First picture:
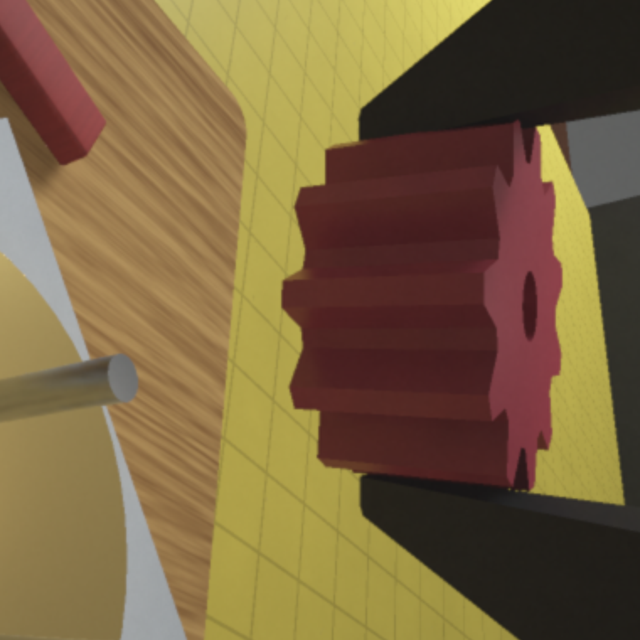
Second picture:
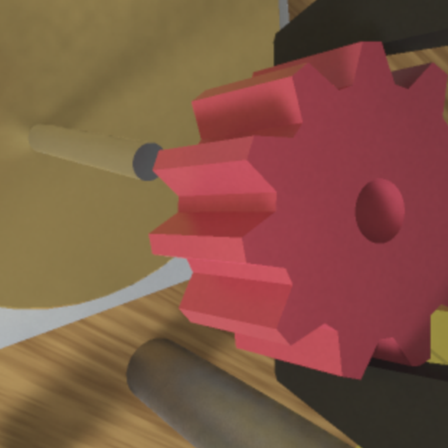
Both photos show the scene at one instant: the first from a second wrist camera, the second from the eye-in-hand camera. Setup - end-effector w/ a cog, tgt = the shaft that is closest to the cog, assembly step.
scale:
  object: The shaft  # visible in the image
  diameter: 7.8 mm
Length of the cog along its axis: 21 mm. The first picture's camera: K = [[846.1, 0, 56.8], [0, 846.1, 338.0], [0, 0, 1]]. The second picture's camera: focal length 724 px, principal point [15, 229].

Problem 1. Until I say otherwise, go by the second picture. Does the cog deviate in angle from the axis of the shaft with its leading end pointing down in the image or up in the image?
down
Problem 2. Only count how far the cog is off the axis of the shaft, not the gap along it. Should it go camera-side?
No.
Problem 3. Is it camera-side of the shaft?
Yes.
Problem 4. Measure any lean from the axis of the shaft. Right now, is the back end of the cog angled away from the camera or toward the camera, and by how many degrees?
Toward the camera, 3 degrees
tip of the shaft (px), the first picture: [123, 377]
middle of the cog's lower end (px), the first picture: [352, 309]
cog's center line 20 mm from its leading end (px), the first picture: [522, 306]
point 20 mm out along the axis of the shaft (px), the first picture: [234, 356]
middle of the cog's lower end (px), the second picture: [269, 212]
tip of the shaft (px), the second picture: [149, 161]
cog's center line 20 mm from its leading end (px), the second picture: [375, 211]
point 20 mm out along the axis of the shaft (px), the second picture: [209, 175]
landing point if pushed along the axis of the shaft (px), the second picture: [142, 178]
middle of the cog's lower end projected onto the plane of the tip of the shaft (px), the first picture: [124, 356]
